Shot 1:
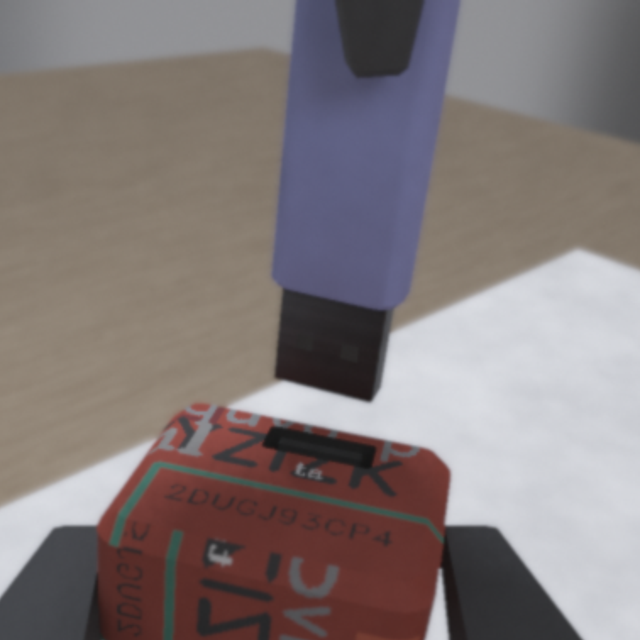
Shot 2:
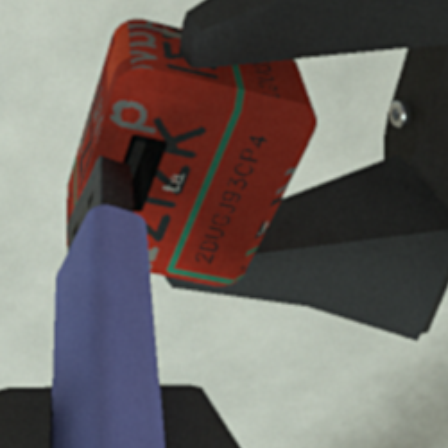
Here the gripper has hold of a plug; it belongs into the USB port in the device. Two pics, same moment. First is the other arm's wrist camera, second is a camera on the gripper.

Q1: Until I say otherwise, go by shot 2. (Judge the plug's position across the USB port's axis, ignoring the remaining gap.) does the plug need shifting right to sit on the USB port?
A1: yes

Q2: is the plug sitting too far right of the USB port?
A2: no

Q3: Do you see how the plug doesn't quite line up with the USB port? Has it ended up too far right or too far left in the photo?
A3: It's ended up too far left.

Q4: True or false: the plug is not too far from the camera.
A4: True

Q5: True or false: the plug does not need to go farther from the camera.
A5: False

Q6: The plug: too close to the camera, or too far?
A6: Too close

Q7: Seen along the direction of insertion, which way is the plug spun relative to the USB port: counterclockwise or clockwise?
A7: It's spun clockwise.

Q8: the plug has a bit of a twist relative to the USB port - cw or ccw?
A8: cw

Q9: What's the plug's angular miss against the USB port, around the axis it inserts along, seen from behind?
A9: 7 degrees clockwise
